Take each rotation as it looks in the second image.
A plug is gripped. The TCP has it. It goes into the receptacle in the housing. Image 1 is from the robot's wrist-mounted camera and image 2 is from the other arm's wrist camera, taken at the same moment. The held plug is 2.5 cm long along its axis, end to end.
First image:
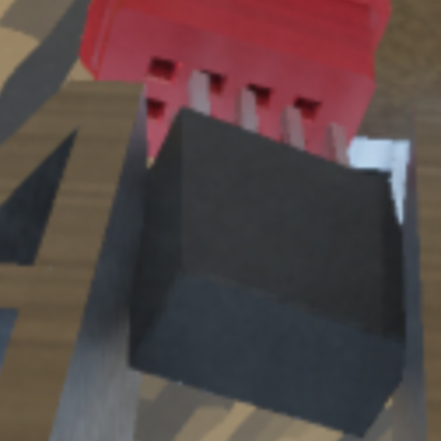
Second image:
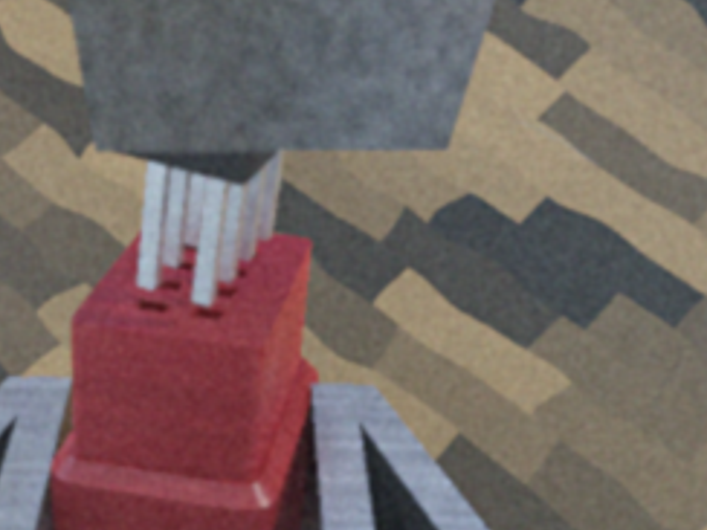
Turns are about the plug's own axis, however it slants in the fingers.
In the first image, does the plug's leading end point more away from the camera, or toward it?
away
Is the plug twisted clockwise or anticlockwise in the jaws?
clockwise
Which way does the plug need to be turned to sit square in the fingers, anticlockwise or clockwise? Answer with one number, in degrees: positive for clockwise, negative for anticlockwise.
-24
